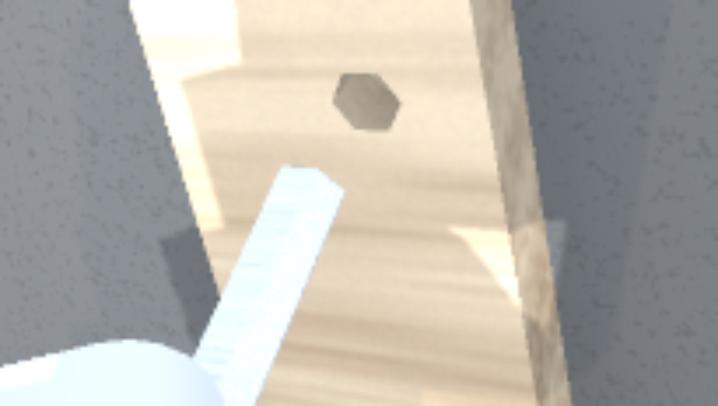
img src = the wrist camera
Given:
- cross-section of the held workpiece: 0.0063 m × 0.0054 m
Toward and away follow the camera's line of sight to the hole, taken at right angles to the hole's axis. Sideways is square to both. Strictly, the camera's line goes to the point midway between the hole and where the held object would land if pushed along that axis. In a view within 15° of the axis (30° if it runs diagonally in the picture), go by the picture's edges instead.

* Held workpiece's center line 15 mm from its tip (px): (244, 336)
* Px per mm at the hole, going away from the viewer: 8.7
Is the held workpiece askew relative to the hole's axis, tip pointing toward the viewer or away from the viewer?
Toward
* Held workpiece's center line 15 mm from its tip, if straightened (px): (227, 294)
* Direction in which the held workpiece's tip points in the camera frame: [0.41, -0.77, 0.48]
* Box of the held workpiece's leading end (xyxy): [278, 163, 345, 207]
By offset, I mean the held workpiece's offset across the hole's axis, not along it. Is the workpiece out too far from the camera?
No
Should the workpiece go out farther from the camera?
Yes
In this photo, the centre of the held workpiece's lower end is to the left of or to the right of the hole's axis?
Right
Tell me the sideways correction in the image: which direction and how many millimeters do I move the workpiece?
Left, 0.7 mm
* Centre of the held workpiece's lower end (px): (311, 185)
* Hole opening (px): (365, 102)
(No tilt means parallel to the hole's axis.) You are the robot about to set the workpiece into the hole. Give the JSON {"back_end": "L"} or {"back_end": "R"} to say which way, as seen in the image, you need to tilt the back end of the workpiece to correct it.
{"back_end": "L"}
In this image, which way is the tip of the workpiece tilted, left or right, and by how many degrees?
Left, 12 degrees
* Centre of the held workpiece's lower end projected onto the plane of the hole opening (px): (383, 92)
